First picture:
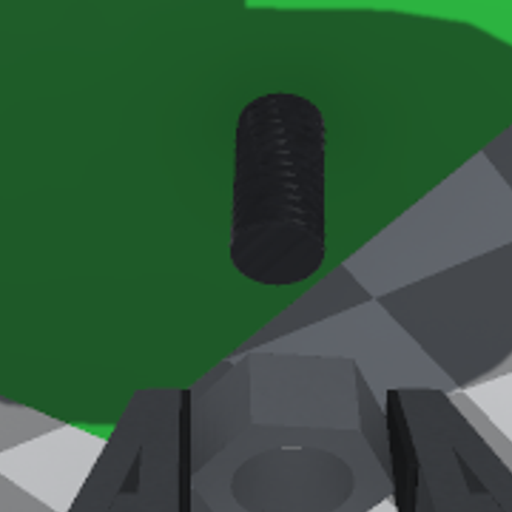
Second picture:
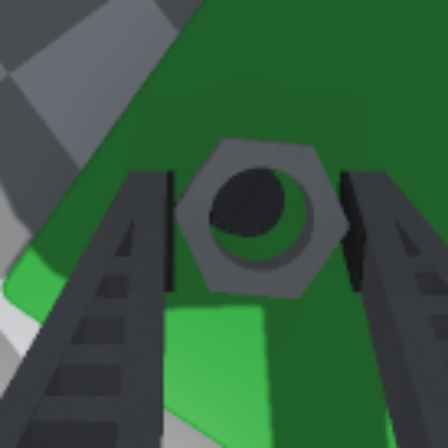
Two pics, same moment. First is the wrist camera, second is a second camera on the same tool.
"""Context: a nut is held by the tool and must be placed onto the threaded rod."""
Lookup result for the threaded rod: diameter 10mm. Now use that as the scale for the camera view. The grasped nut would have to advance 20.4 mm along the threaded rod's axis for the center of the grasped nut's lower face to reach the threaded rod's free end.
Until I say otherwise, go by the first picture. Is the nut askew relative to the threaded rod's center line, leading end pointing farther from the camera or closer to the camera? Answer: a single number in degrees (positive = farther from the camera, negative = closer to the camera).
+5
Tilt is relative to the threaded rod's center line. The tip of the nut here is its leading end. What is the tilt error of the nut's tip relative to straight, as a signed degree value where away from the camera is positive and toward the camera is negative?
+5°
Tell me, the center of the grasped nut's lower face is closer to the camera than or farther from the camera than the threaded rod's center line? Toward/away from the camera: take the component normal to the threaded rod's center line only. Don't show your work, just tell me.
Closer
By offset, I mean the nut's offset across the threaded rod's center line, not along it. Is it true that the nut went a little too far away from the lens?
No
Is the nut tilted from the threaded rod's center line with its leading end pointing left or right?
Left
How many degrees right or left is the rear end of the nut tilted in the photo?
3° right.
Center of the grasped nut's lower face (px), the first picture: (288, 411)
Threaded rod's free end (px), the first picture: (276, 256)
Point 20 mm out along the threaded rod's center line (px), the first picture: (272, 415)
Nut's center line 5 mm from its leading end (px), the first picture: (290, 454)
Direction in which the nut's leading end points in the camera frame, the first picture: [0.00, -0.73, 0.68]
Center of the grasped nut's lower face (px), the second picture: (256, 211)
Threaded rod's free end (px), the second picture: (248, 199)
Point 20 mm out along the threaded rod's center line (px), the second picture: (269, 200)
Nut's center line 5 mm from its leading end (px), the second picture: (259, 216)
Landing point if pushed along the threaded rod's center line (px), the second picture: (237, 209)
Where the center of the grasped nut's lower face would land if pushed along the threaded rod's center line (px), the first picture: (291, 248)
